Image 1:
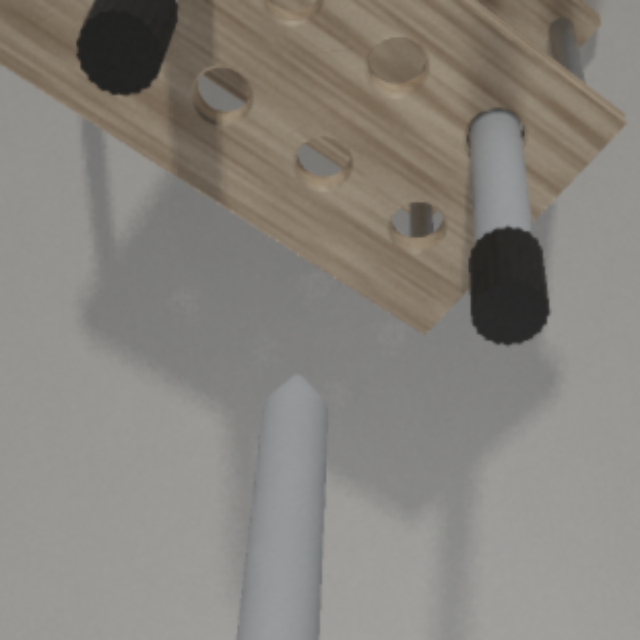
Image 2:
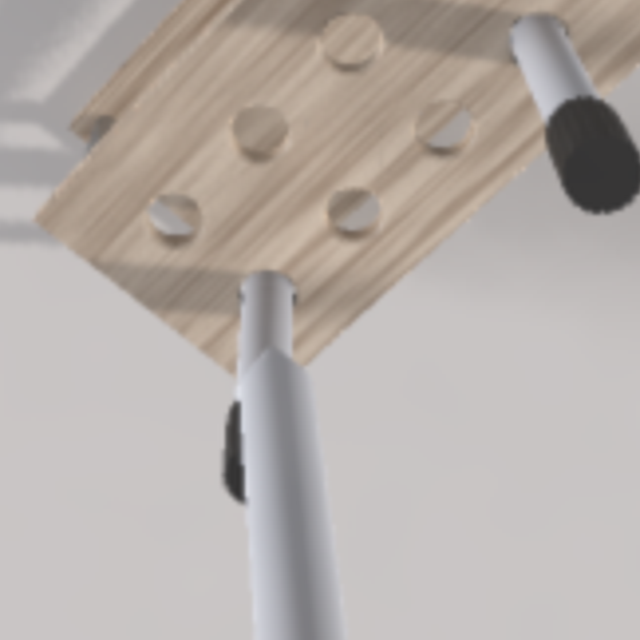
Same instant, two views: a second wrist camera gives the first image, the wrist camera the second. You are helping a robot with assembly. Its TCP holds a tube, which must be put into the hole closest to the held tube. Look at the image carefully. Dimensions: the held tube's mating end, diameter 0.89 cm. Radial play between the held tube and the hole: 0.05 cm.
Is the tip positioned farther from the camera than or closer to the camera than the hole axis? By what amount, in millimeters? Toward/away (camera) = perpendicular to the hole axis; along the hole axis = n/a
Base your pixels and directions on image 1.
closer, 3 mm
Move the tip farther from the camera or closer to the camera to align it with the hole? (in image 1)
farther
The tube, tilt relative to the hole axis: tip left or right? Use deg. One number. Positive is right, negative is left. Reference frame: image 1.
-1
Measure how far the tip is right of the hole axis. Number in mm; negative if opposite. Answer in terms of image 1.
0
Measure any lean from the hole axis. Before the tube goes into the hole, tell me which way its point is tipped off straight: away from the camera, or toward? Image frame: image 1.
Away
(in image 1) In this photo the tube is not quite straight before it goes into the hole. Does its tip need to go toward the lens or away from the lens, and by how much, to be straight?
Toward the lens, 4°
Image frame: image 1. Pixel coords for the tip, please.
(297, 381)
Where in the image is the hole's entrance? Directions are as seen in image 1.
(322, 163)
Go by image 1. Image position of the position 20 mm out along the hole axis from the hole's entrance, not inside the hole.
(315, 220)
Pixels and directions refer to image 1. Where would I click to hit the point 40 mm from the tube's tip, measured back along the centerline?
(283, 570)
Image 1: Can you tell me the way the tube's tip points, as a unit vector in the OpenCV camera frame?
[0.08, -0.65, 0.76]
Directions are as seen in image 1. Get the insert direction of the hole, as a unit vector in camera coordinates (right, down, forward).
[0.11, -0.70, 0.70]
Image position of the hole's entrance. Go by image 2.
(259, 134)
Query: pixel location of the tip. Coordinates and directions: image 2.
(273, 353)
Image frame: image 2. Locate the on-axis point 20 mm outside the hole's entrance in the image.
(256, 182)
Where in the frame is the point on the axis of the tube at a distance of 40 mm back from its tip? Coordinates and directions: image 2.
(294, 569)
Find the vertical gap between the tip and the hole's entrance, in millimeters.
70 mm
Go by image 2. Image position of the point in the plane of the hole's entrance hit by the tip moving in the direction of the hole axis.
(279, 140)
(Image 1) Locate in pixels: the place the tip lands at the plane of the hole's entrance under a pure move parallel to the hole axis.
(326, 146)
